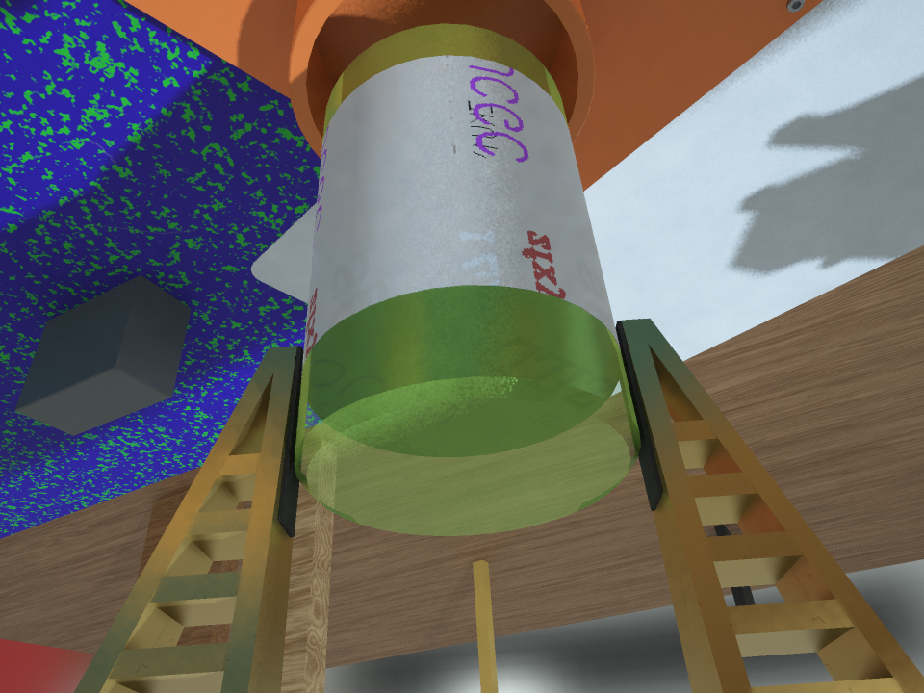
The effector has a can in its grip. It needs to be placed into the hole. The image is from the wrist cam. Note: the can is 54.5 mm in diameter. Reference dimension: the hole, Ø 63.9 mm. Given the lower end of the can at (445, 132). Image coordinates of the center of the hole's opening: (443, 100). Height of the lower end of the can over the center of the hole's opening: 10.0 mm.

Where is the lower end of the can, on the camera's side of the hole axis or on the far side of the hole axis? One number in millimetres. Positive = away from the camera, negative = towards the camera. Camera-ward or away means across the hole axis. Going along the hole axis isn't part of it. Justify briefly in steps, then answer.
Leading end at (445, 132), hole at (443, 100)
Gap along the axis ≈ 10.0 mm
Pushed straight in, it lands at (443, 105)
Its miss has a component of 5.2 px away from the camera
Scale that way ≈ 3.62 px/mm
Offset = 5.2 / 3.62 = 1.4 mm
Final answer: 1.4
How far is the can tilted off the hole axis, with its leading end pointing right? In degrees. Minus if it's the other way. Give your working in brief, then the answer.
Leading end at (445, 132)
50 mm back along its center line: (456, 301)
If it were straight, that would be at (455, 302)
The difference has a component of 1.2 px right
At about 5.29 px/mm, that's 1.2 / 5.29 = 0.2 mm
Its back end leans asin(0.2 / 50) = 0° that way
Final answer: 0
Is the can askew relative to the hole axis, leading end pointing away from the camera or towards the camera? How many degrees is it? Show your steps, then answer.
If it were straight, the can would be seen about 38° from end-on
It's seen about 38° from end-on
Its back end leans 38 - 38 = 0°
Final answer: 0°
